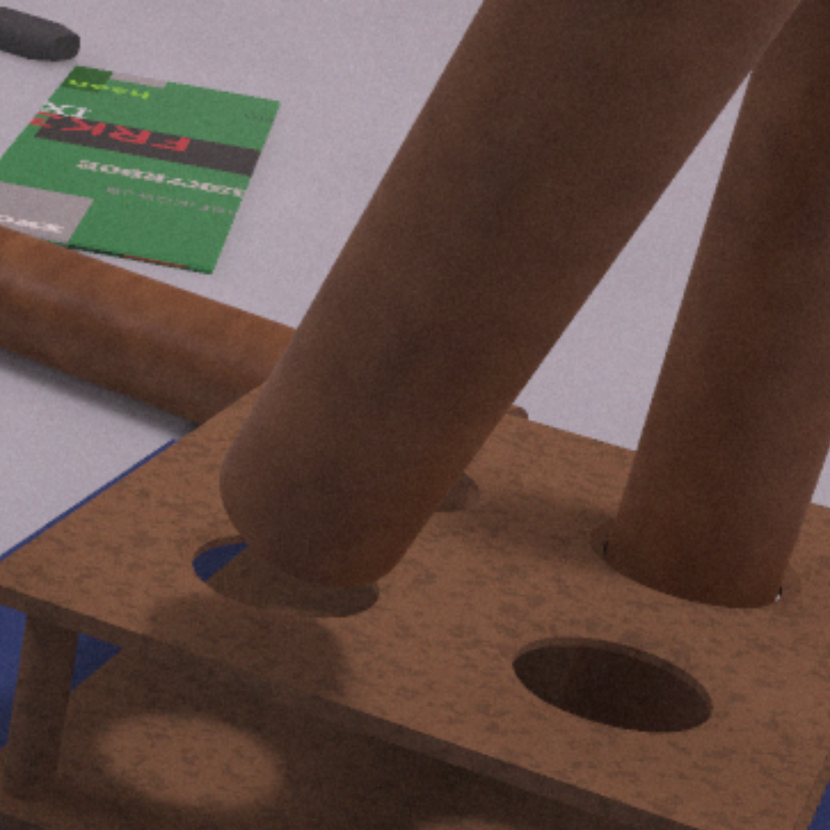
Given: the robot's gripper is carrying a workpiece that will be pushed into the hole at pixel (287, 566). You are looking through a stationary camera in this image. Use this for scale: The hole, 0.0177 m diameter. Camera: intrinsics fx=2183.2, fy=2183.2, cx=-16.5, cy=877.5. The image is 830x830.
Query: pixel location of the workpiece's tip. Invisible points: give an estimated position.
(314, 504)
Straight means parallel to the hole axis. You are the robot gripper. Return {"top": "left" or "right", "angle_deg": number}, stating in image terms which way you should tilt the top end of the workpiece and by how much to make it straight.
{"top": "left", "angle_deg": 15}
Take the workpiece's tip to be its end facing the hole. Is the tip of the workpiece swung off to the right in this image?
No.
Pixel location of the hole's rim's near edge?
(278, 605)
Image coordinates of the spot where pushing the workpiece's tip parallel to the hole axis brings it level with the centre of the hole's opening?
(283, 643)
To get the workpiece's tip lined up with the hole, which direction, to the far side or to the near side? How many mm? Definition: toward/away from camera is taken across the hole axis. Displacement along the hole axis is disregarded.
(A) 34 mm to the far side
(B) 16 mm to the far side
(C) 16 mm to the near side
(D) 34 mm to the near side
B
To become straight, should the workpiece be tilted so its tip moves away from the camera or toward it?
It should be tilted so its tip moves toward the camera.
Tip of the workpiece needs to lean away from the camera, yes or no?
No
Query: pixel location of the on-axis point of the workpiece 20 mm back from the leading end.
(420, 339)
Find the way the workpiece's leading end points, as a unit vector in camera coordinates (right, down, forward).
[-0.27, 0.48, 0.83]
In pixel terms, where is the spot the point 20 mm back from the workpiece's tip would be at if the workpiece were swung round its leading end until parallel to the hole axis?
(366, 269)
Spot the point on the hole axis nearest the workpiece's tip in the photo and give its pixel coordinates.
(316, 433)
